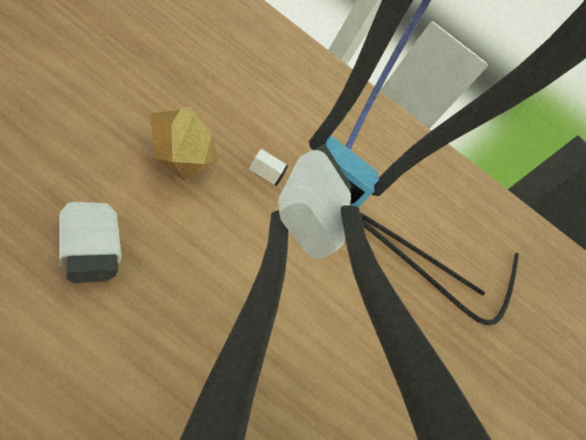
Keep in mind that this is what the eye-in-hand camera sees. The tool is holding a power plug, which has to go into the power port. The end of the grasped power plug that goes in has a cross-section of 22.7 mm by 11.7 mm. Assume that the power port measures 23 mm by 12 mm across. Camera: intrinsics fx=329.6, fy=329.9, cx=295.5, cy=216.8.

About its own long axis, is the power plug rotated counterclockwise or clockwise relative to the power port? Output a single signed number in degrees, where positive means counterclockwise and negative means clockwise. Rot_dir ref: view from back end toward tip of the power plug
-21
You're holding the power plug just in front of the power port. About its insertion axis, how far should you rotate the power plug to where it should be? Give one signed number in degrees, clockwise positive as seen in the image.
-21°
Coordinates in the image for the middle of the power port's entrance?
(337, 186)
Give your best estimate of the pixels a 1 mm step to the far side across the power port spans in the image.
2.0
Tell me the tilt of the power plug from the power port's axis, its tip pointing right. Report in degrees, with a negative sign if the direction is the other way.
0
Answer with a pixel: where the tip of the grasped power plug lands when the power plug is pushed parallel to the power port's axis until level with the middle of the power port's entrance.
(327, 169)
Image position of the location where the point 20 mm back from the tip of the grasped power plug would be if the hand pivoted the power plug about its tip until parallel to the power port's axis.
(321, 189)
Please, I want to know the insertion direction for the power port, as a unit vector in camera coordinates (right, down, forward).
[0.19, -0.49, 0.85]
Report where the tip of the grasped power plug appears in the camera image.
(327, 170)
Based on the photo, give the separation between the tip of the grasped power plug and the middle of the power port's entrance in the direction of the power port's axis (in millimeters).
0.9
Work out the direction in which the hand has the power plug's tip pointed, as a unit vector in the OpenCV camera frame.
[0.21, -0.55, 0.81]
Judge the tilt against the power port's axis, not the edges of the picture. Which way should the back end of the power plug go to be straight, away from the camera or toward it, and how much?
Toward the camera, 4 degrees.
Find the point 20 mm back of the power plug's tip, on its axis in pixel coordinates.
(320, 192)
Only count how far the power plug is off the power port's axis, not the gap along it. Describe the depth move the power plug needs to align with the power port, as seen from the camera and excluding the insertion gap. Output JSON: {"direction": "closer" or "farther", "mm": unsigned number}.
{"direction": "farther", "mm": 6.9}
